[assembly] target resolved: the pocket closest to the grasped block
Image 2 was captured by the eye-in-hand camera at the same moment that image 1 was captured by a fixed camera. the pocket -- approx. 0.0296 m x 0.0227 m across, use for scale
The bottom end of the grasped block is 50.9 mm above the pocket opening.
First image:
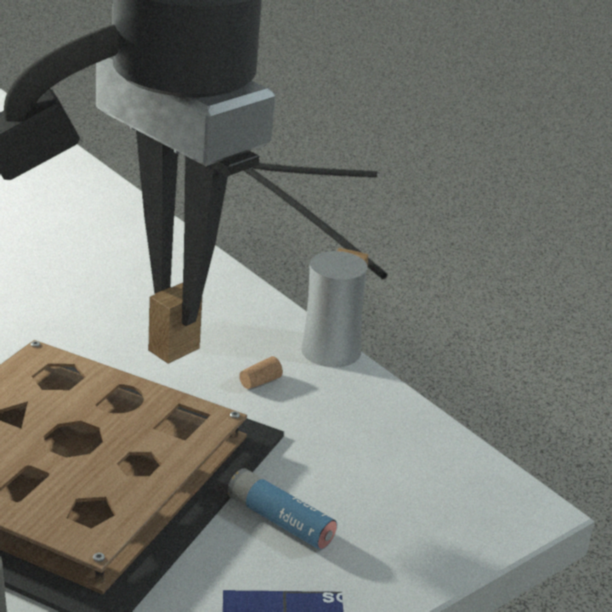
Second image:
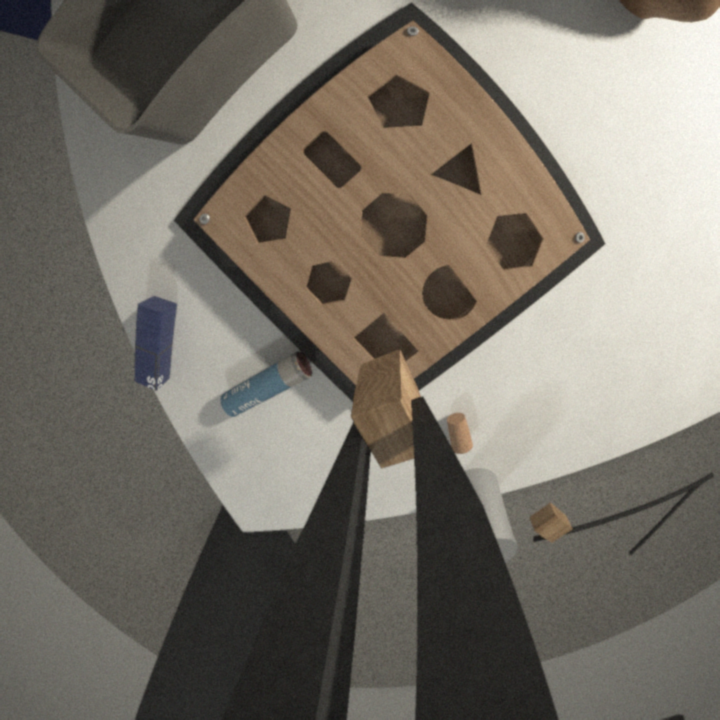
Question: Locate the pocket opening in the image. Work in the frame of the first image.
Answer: [182, 421]
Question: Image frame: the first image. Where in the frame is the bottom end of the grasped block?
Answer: [174, 350]
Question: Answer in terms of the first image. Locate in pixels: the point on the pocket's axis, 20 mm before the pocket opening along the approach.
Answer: [182, 394]
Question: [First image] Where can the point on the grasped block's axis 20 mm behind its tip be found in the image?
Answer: [175, 321]
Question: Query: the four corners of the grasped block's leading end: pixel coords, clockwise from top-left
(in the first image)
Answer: [149, 351], [179, 336], [198, 349], [168, 364]
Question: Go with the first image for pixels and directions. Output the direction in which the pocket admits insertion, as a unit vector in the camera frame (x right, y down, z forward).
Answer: [-0.06, 0.85, 0.52]
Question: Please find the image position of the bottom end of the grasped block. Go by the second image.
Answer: [391, 381]
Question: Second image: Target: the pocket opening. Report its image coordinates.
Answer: [386, 344]
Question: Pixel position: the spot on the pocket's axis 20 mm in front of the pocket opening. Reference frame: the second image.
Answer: [386, 360]
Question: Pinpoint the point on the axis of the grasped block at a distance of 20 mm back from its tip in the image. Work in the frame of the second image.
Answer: [391, 407]
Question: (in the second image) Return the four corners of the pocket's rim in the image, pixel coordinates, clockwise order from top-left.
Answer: [352, 338], [384, 312], [418, 351], [387, 375]
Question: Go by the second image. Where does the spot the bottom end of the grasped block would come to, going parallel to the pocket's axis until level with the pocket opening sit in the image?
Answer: [389, 337]
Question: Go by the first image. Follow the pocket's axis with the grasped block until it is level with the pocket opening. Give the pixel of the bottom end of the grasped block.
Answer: [174, 421]
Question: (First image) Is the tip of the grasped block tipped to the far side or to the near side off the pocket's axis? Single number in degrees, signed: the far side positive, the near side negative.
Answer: 1
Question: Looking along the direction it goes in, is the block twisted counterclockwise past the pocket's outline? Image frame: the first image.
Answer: No.
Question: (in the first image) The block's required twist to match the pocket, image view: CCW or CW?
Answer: CCW
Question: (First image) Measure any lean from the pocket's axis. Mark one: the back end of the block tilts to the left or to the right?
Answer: right
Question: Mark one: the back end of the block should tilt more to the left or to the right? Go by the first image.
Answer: left
